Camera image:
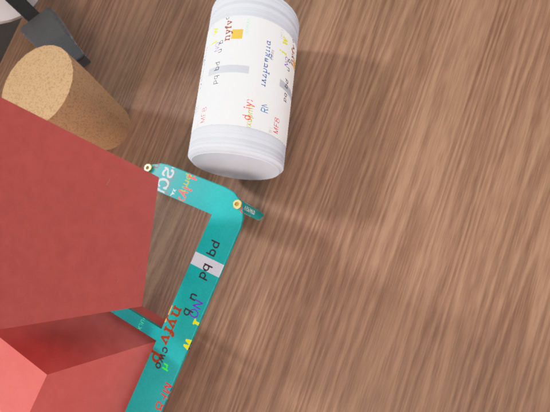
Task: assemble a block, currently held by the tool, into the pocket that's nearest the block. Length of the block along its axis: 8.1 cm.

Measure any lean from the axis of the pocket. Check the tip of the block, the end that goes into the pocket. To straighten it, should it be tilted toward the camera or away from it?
Toward the camera
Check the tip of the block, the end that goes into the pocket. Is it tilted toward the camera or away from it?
Away from it
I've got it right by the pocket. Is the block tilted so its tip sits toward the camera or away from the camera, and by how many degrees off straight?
Tip away from the camera, 4°
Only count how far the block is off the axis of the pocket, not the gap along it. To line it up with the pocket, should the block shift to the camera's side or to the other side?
the camera's side
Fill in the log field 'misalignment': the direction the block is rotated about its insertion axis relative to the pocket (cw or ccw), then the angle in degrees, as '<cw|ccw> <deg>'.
ccw 20
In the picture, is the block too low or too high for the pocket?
It's too high in the picture.
